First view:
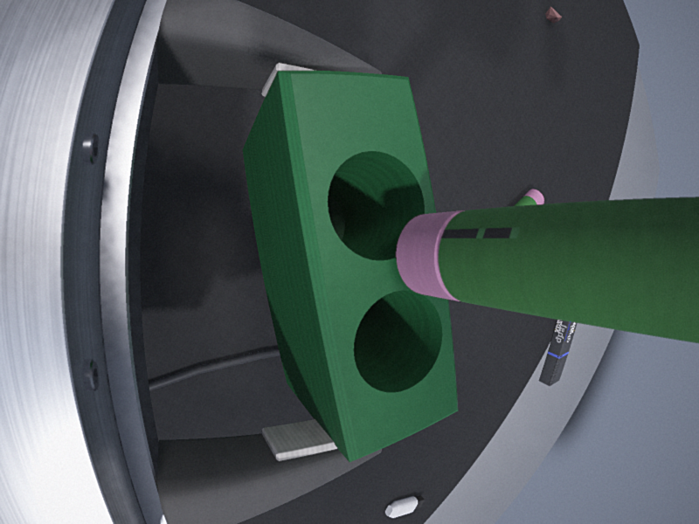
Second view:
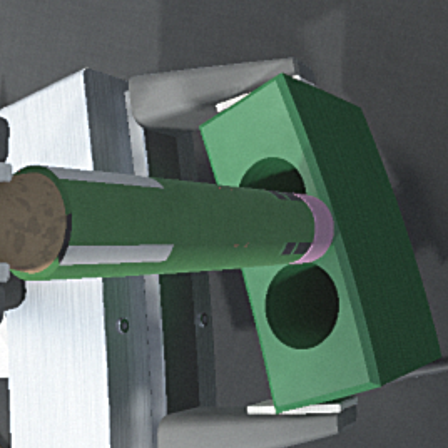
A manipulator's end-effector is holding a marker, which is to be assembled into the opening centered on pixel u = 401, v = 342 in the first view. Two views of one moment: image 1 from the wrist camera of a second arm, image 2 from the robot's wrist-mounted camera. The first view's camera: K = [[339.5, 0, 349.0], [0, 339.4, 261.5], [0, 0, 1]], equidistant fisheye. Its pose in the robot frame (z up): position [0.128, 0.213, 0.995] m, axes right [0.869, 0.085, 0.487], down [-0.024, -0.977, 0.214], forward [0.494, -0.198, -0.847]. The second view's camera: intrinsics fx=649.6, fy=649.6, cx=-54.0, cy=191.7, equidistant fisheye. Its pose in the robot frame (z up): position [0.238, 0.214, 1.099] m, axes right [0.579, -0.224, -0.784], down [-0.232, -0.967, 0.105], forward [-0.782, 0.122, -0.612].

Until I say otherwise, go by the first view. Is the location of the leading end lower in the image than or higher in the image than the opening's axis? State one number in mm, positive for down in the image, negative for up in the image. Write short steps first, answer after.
Leading end at [425, 254], opening at [401, 342]
Gap along the axis ≈ 1.5 mm
Pushed straight in, it lands at [421, 254]
Its miss has a component of 91.3 px up in the image
Scale that way ≈ 4.81 px/mm
Offset = 91.3 / 4.81 = 19.0 mm
Answer: -19.0

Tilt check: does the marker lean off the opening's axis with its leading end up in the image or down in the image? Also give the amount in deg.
up, 1 degree

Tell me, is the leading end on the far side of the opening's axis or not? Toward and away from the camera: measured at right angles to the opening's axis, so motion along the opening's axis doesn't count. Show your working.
The first view: leading end at [425, 254], opening at [401, 342]
The second view: leading end at [305, 228], opening at [301, 305]
Let g be the gap along the axis, d the offset away from the first view's camera, and s the offset downward in the first view
s ≈ -19.0 mm
In the first view it looks -1.9 mm out along the axis: 0.59 g + 0.79 d + 0.18 s = -1.9
In the second view it looks -3.2 mm out along the axis: 0.48 g - 0.86 d + 0.17 s = -3.2
Solving: g = 1.5 mm, d = 0.8 mm
Answer: yes

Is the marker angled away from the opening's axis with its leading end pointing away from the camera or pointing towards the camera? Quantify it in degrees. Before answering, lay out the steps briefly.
Leading end at [425, 254]
30 mm back along its center line: [556, 260]
If it were straight, that would be at [551, 252]
The difference has a component of 7.2 px away from the camera
At about 3.66 px/mm, that's 7.2 / 3.66 = 2.0 mm
Its rear end leans asin(2.0 / 30) = 4° that way, so its leading end points towards the camera
Answer: towards, 4 degrees
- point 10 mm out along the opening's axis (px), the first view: [431, 354]
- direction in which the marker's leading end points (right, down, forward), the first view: [-0.47, -0.05, 0.88]
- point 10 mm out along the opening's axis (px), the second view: [281, 307]
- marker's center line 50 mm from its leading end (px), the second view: [196, 226]
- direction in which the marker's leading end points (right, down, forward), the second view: [0.83, 0.05, 0.56]
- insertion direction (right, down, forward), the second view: [0.86, 0.07, 0.50]
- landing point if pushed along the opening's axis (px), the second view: [308, 229]
